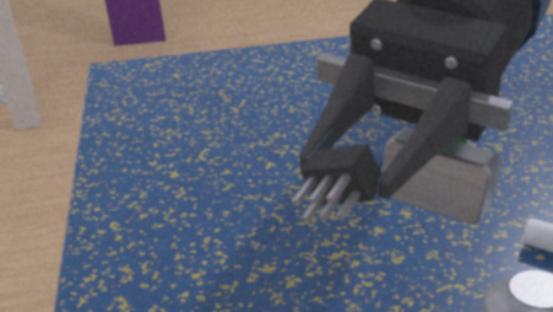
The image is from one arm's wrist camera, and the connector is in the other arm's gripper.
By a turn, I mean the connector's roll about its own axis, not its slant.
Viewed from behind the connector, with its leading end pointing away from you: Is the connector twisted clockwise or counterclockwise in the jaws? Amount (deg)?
Clockwise, 26°
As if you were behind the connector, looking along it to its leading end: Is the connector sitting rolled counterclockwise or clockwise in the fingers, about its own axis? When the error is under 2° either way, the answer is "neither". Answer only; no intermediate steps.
Clockwise
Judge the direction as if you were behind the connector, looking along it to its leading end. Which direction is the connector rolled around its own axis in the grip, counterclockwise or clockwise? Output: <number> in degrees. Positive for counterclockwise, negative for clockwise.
-26
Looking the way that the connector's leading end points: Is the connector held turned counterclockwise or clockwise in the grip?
Clockwise
